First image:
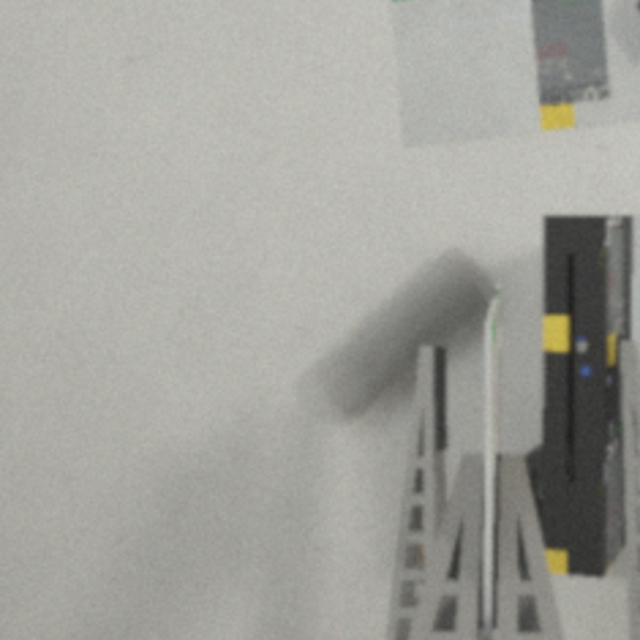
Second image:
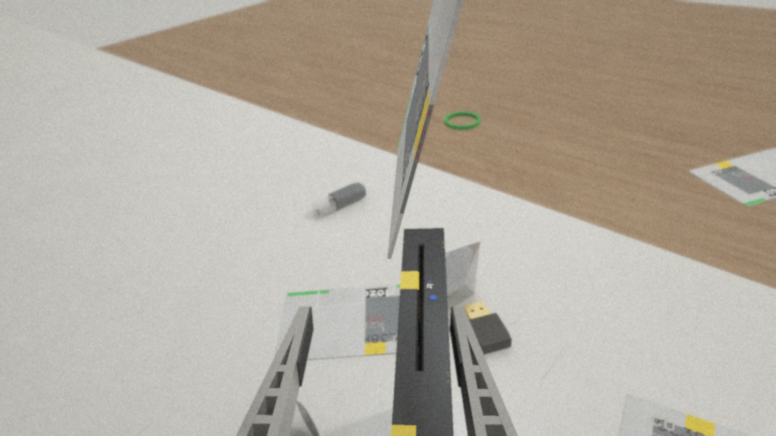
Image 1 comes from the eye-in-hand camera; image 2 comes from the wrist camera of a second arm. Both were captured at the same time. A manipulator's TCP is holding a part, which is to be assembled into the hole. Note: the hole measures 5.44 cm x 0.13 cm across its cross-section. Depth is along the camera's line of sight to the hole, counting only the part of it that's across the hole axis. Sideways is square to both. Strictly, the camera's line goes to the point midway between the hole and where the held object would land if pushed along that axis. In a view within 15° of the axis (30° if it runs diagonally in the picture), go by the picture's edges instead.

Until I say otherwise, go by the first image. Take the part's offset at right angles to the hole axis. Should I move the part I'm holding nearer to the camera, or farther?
I should move it nearer.
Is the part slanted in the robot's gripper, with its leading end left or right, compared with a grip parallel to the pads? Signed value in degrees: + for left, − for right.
0.0
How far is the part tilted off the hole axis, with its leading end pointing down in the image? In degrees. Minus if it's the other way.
-8.5
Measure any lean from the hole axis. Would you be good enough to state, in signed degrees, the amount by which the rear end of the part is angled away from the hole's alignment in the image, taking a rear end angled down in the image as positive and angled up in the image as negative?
+8.5°
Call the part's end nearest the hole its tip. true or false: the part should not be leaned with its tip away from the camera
true
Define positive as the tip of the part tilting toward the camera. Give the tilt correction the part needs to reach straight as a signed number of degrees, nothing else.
13.8
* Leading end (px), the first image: [498, 416]
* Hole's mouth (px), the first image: [569, 370]
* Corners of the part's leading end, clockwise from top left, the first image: [496, 290], [500, 290], [500, 541], [496, 541]
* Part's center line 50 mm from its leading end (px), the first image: [493, 474]
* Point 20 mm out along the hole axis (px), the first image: [548, 382]
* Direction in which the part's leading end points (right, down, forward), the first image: [0.00, -0.04, 1.00]
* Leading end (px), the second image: [395, 192]
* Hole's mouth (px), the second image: [420, 298]
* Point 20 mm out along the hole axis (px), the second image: [417, 248]
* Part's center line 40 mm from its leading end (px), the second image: [434, 40]
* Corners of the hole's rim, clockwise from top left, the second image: [419, 246], [423, 246], [421, 366], [417, 366]
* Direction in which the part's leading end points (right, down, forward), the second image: [-0.21, 0.79, 0.58]
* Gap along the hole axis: 42 mm
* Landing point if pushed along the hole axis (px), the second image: [404, 308]
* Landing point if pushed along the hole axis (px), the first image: [550, 386]
